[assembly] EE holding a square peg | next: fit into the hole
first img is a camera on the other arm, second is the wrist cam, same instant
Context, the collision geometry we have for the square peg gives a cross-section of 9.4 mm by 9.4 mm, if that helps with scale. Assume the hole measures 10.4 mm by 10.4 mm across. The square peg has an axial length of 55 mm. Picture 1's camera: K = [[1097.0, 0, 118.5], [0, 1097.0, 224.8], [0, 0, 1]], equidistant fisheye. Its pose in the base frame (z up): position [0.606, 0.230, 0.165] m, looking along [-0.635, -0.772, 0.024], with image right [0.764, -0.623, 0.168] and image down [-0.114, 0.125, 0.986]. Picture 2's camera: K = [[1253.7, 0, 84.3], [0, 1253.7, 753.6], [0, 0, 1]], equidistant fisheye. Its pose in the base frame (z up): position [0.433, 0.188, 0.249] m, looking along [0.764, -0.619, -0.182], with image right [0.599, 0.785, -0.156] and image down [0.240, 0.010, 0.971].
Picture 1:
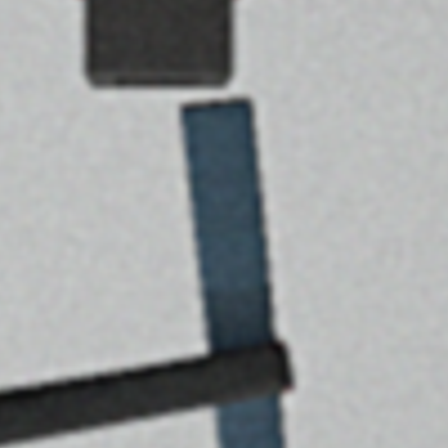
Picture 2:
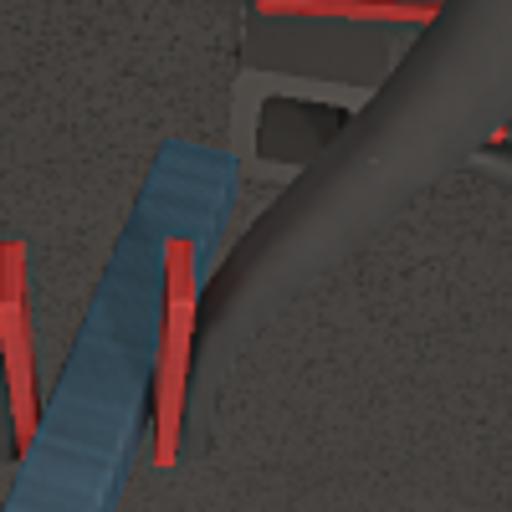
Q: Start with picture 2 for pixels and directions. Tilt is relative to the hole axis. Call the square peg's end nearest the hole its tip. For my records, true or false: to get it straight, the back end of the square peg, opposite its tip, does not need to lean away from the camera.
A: True
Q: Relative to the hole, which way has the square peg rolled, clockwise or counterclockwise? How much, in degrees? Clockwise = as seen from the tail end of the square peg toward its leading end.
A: 3 degrees counterclockwise
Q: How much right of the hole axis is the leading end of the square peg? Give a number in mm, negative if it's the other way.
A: -11.4
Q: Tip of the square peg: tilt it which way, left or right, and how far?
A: 11° to the left
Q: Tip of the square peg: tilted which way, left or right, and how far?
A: 11° to the right
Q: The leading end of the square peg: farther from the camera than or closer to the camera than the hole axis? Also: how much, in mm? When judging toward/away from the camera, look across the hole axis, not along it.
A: 6.7 mm farther
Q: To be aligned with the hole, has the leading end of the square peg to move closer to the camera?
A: Yes
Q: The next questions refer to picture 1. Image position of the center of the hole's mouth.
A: [159, 82]
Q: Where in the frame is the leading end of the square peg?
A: [215, 102]
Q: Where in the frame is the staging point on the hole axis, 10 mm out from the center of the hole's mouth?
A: [159, 167]
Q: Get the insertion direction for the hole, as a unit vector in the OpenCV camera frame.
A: [0.00, -1.00, -0.03]
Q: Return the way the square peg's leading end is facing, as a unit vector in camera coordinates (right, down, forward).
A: [-0.13, -0.97, -0.21]
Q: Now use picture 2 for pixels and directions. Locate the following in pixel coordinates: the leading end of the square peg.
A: [199, 170]
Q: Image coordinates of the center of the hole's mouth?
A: [302, 133]
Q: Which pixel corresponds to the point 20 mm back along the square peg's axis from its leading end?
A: [146, 297]
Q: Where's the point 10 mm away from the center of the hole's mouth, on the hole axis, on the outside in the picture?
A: [298, 190]
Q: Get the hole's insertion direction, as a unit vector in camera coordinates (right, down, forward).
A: [0.15, -0.93, 0.34]
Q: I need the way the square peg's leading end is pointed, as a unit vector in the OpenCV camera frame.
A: [0.34, -0.92, 0.22]
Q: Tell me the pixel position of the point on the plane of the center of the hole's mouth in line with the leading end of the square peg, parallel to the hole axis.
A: [200, 162]
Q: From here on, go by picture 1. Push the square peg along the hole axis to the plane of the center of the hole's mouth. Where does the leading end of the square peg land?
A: [215, 91]
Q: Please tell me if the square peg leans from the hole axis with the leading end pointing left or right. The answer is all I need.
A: Left
